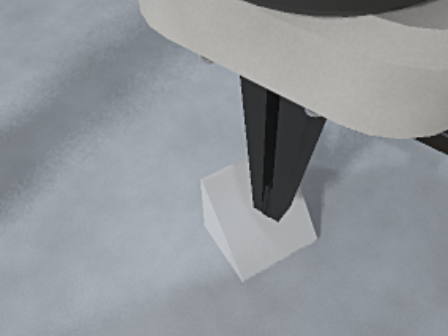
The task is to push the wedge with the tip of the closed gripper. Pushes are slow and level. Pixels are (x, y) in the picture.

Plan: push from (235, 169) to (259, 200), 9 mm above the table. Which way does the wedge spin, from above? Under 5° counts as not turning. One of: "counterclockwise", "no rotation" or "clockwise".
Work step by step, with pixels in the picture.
In the picture, it goes mostly down.
The center of mass is at (255, 211). Projected to the push's height, it's at (254, 216).
The push's line passes right of the center of mass.
Pushing down, right of the center of mass, turns it clockwise.
Answer: clockwise
